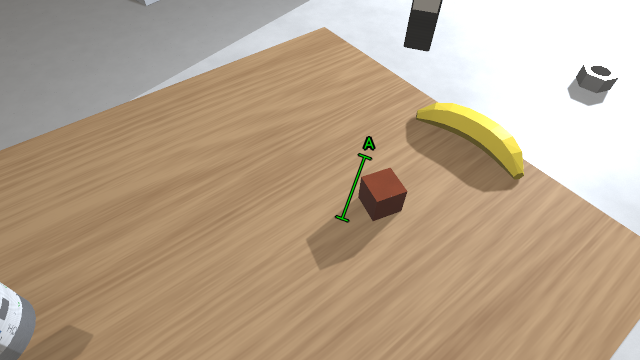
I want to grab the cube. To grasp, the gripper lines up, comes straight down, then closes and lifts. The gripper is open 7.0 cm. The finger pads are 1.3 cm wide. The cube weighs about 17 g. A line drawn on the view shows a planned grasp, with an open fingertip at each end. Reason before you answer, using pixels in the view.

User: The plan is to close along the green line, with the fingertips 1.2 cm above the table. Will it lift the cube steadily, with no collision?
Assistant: Open fingertips: (342, 218) and (364, 156)
Way in: clear.
The fingers overlap it by 1.5 cm from their tips.
They meet a corner or a slope.
That's too steep for friction to hold.
Answer: No.
